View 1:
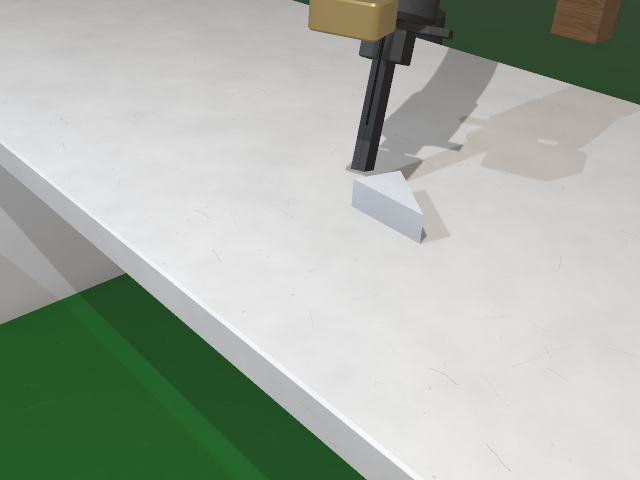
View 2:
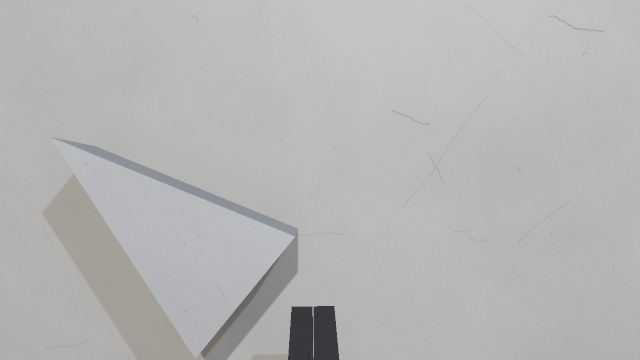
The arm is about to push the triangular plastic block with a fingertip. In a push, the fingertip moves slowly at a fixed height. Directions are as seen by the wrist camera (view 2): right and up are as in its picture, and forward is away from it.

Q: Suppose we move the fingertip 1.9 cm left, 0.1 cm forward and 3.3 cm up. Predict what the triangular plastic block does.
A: It slides, and turns counterclockwise by about 40° (seen from above).
